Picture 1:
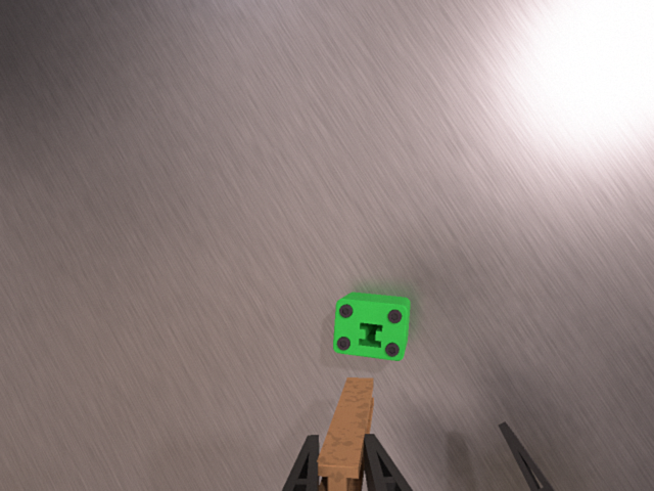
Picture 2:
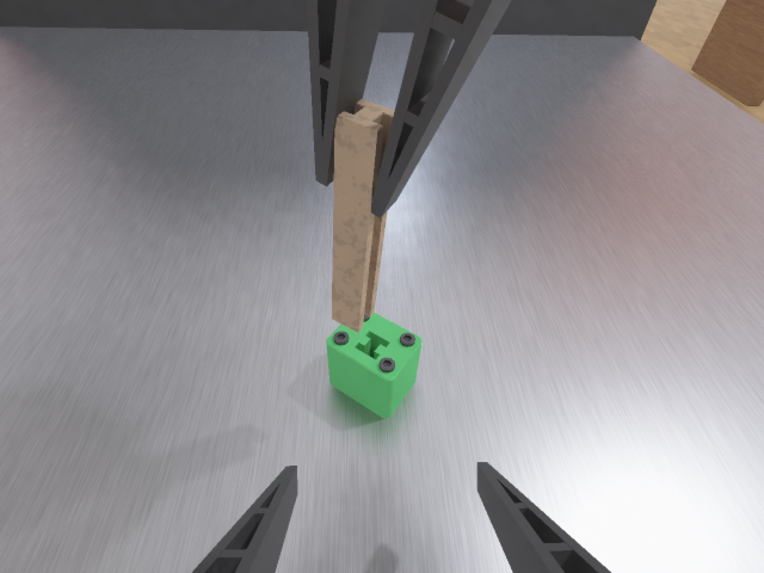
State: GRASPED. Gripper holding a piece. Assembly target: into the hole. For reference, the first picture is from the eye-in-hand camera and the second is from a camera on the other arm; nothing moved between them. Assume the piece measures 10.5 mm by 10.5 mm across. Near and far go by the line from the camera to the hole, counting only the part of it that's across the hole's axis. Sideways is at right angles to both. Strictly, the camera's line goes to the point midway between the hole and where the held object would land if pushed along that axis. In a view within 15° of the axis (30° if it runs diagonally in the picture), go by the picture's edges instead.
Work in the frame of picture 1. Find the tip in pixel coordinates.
(360, 390)
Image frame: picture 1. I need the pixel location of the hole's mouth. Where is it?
(370, 335)
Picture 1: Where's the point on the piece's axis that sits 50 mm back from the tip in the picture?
(346, 447)
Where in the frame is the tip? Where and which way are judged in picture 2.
(353, 315)
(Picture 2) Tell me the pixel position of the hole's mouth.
(372, 344)
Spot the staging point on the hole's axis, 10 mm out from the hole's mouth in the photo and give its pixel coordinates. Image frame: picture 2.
(372, 329)
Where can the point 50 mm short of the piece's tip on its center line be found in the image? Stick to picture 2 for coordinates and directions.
(362, 195)
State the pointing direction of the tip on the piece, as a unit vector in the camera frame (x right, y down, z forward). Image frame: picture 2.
[-0.08, 0.67, 0.74]
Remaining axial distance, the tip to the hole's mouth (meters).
0.034 m
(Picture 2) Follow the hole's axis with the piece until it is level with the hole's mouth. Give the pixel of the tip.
(354, 372)
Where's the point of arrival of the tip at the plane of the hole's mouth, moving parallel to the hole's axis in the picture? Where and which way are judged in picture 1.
(371, 367)
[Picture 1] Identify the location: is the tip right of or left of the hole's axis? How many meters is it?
Right, 0.008 m
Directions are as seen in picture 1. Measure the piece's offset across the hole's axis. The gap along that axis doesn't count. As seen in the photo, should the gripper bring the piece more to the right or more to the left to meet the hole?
It should bring it more to the left.
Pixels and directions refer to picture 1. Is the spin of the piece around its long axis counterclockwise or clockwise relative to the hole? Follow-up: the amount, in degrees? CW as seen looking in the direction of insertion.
Counterclockwise, 5°
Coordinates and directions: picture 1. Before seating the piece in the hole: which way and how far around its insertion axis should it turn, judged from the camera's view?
clockwise 5°
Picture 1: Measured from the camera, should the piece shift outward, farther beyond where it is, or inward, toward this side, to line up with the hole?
Inward
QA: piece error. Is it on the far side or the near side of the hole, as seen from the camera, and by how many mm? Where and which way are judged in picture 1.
Far side, 13 mm
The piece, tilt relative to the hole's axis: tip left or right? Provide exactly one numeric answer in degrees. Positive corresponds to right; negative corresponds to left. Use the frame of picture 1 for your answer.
-4
